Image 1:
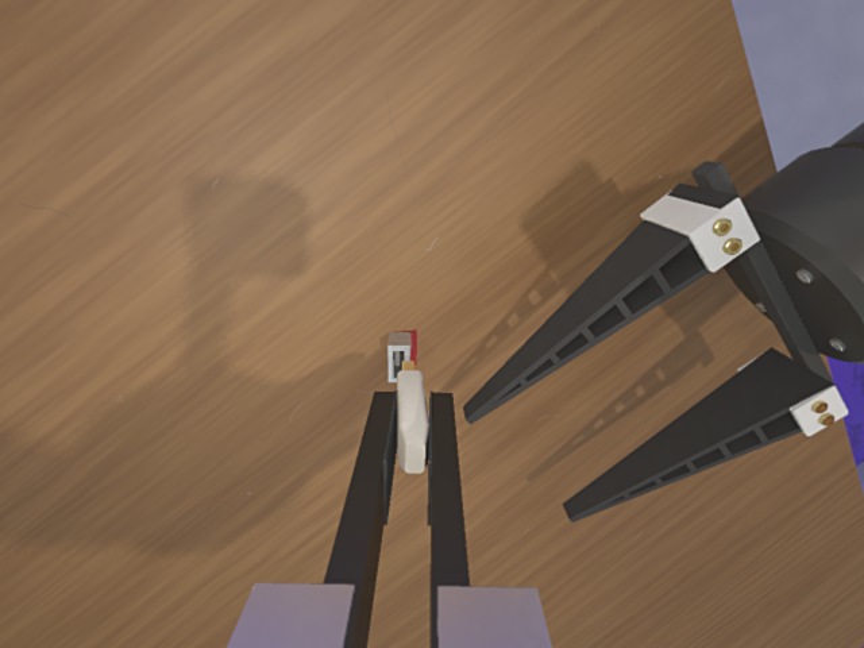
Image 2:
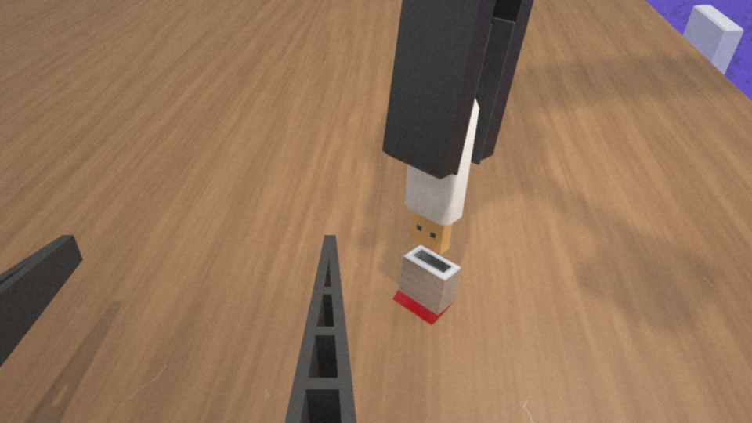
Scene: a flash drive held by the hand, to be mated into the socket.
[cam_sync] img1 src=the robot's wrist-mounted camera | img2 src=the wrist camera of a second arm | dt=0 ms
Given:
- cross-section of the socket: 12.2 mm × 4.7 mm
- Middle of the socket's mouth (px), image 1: (399, 364)
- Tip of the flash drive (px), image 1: (407, 374)
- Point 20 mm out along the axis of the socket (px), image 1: (397, 388)
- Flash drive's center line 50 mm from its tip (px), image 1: (414, 456)
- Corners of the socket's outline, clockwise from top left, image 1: (393, 350), (404, 350), (404, 378), (393, 378)
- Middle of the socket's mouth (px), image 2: (432, 260)
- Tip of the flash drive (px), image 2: (428, 243)
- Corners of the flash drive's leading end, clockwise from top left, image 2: (409, 238), (418, 232), (448, 249), (439, 255)
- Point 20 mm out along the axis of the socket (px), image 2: (441, 208)
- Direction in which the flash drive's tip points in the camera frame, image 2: [-0.03, 0.83, 0.55]
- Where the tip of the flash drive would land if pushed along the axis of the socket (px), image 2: (425, 265)
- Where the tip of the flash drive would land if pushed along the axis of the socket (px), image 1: (408, 365)

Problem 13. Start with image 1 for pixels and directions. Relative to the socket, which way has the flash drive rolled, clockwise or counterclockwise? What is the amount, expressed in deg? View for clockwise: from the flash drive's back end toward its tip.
Clockwise, 1.7°

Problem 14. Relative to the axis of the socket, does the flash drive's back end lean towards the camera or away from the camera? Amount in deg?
Away, 0.8°

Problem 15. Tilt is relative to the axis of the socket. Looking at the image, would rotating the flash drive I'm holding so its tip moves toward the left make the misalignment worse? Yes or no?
Yes

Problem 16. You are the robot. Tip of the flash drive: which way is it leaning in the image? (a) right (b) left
b

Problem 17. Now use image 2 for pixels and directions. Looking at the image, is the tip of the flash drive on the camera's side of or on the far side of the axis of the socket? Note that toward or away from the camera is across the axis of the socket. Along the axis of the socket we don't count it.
Camera's side

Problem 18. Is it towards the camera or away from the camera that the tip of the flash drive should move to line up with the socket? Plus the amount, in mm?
Away, 3.1 mm
